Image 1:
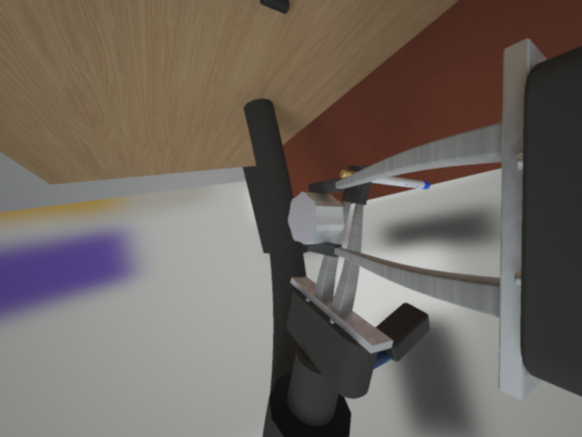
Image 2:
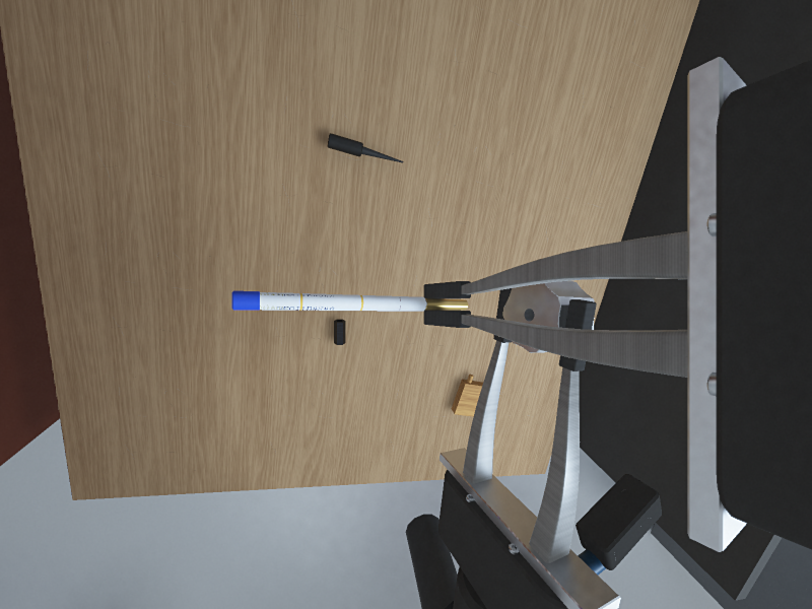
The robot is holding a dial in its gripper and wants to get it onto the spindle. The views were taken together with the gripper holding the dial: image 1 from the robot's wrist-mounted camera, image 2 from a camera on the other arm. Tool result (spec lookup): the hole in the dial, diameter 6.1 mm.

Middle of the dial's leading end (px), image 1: (327, 218)
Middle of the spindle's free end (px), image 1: (342, 173)
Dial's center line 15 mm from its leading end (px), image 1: (311, 218)
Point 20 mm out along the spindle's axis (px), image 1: (321, 170)
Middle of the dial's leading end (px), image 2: (529, 314)
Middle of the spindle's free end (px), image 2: (465, 305)
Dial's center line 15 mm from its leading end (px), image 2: (551, 315)
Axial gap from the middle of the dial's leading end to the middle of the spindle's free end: 12.1 mm
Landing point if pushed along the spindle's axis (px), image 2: (509, 314)
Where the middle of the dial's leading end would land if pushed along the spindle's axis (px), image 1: (340, 218)
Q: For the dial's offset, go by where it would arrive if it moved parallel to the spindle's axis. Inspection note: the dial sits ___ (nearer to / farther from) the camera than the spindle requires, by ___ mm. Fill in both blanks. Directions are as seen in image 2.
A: Nearer to, 33.5 mm
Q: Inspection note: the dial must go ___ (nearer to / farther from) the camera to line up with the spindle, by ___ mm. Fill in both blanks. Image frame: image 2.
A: Farther from, 33.5 mm
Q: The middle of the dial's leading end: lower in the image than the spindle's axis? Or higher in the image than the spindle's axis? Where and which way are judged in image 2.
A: Lower
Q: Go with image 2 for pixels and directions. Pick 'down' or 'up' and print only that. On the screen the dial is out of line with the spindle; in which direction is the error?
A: down
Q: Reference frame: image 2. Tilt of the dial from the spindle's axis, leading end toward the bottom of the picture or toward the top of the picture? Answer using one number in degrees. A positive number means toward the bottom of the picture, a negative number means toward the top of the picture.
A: -1
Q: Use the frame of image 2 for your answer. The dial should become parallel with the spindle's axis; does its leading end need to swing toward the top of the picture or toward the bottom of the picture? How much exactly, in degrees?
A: 1 deg down
